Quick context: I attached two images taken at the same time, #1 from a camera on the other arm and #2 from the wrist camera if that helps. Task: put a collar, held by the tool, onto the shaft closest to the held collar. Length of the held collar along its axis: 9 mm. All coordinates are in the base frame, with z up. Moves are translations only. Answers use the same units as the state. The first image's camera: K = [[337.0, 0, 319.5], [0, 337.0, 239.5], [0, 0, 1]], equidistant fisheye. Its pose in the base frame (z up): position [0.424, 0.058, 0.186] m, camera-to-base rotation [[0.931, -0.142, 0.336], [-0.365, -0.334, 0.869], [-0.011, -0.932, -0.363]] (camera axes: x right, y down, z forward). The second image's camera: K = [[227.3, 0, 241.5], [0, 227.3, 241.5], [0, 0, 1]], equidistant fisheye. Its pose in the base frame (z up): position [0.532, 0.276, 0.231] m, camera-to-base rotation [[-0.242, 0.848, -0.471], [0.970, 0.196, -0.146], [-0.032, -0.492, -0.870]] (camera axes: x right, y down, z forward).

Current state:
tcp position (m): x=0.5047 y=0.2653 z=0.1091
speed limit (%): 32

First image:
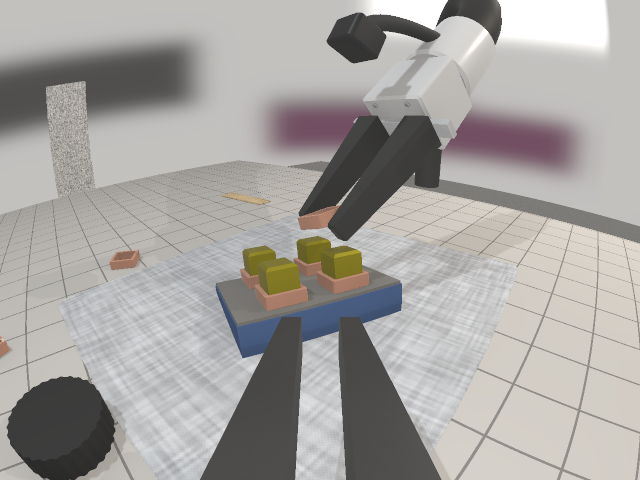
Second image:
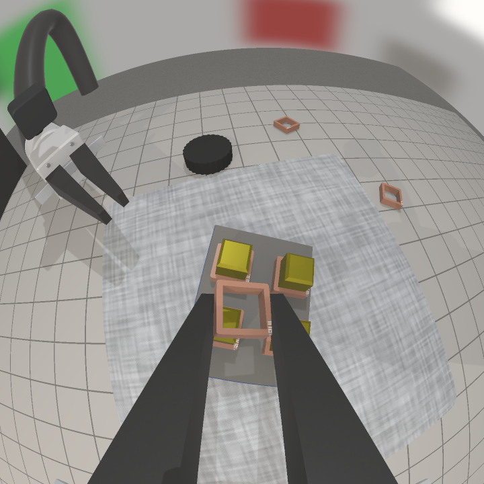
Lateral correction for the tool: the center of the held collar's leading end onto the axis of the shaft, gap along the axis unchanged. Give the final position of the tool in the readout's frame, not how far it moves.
x=0.5101 y=0.2579 z=0.1105
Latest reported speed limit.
32%
